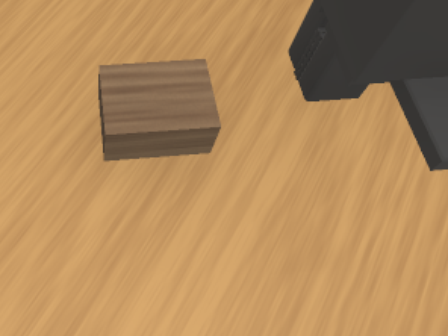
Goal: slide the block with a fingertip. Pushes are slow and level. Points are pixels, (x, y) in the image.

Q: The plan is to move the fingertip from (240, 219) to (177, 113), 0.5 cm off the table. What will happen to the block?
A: It slides, and turns counterclockwise by about 30° (seen from above).

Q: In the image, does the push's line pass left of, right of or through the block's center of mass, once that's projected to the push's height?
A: Right of it

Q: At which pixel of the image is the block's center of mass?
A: (155, 109)

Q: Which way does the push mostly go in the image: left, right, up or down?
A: up
